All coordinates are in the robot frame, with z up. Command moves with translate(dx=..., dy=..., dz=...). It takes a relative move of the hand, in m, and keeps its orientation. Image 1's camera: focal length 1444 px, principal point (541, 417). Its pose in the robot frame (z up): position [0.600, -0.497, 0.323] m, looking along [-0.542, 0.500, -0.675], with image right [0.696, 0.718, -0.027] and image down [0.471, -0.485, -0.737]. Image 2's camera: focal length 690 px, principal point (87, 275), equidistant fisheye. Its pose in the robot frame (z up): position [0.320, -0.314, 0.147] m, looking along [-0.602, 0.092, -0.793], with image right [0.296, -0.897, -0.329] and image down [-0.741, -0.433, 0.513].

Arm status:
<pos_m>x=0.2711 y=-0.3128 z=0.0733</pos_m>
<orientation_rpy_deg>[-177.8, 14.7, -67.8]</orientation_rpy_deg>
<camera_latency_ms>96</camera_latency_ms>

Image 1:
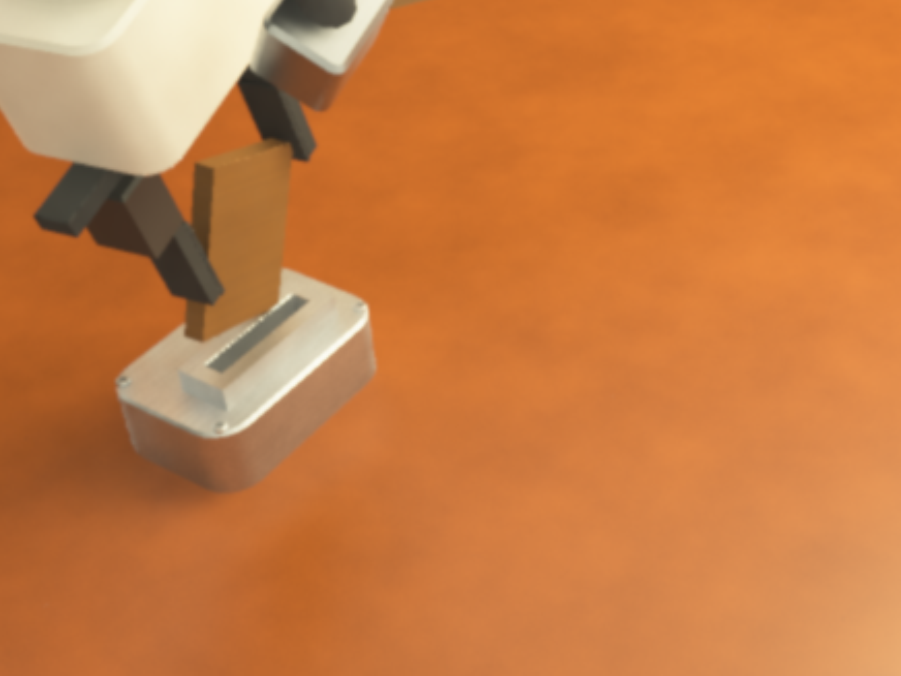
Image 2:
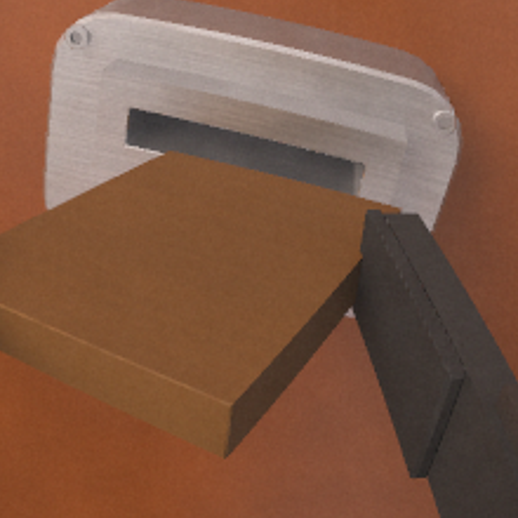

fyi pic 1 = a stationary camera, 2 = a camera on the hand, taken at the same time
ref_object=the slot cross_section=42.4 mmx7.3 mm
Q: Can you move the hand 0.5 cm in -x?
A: translate(dx=-0.0050, dy=0.0000, dz=0.0000)

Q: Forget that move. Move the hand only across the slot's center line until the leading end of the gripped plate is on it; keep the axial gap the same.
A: translate(dx=0.0003, dy=0.0077, dz=0.0000)
